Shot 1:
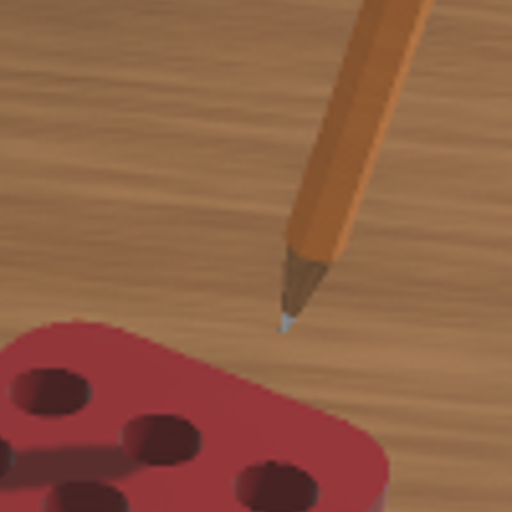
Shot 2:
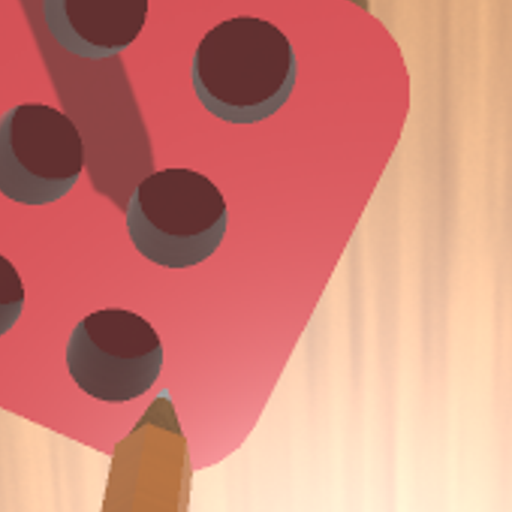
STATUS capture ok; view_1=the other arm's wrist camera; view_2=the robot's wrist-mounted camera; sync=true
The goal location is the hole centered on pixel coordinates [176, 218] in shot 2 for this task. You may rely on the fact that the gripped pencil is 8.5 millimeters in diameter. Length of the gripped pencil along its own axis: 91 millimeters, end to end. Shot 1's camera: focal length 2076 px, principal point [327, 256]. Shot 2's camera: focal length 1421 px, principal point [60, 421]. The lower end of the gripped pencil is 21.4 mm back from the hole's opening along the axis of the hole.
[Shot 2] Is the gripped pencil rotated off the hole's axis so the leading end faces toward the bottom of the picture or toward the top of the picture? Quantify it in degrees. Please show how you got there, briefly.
Leading end at [164, 392]
20 mm back along its center line: [149, 483]
If it were straight, that would be at [154, 451]
The difference has a component of 34.0 px toward the bottom of the picture
At about 9.54 px/mm, that's 34.0 / 9.54 = 3.6 mm
Its back end leans asin(3.6 / 20) = 10° that way, so its leading end points toward the top of the picture
Final answer: Up, 10°
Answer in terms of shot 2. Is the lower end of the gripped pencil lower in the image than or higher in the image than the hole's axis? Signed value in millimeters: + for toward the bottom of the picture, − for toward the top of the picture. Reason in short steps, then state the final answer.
Leading end at [164, 392], hole at [176, 218]
Gap along the axis ≈ 21.4 mm
Pushed straight in, it lands at [173, 342]
Its miss has a component of 124.1 px toward the bottom of the picture
Scale that way ≈ 7.92 px/mm
Offset = 124.1 / 7.92 = 15.7 mm
Final answer: 15.7
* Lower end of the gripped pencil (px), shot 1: [283, 332]
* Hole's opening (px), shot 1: [160, 439]
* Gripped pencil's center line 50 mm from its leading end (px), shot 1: [390, 22]
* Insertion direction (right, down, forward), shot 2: [0.12, -0.31, 0.94]
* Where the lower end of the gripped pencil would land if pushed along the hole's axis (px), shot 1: [268, 455]
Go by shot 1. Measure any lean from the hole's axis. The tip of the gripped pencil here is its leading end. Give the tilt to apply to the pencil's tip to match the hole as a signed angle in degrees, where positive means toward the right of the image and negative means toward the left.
+10°
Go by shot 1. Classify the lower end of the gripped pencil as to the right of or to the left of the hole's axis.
Right
